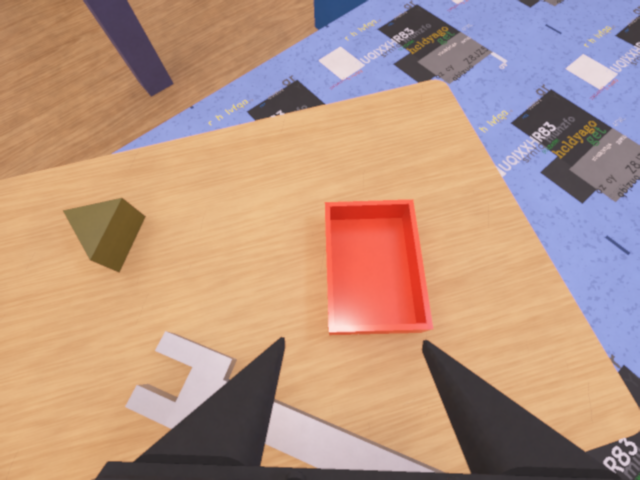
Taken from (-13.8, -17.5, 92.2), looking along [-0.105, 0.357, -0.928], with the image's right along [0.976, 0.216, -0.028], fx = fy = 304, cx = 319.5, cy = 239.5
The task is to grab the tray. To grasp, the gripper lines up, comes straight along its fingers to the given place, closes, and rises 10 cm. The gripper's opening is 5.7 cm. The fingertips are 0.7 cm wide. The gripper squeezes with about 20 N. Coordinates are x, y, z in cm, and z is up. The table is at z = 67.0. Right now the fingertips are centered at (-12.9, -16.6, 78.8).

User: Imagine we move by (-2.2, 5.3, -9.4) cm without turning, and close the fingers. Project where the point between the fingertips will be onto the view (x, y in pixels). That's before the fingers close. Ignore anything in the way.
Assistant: (328, 272)

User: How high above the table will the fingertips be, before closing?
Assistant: 2.4 cm

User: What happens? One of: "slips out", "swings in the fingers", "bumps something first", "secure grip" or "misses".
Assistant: secure grip
